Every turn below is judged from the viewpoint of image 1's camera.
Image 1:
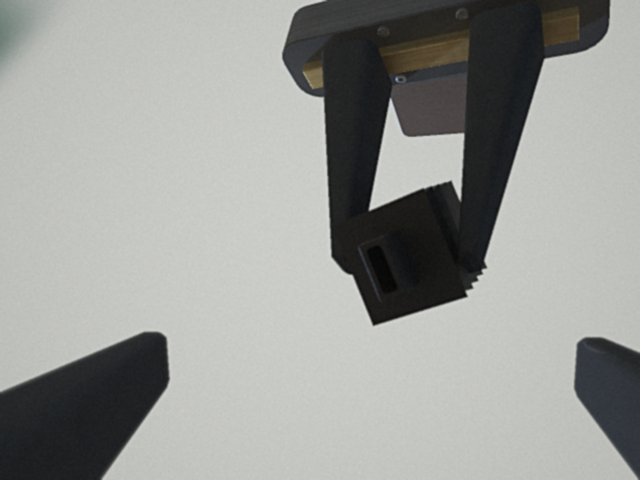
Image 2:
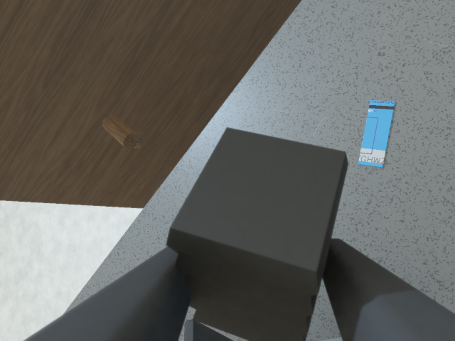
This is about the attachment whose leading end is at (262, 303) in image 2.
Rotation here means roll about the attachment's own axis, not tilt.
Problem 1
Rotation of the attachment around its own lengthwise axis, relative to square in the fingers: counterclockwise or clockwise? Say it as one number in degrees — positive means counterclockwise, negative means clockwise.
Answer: 18

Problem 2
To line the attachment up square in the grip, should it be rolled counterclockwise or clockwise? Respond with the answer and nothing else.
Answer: clockwise
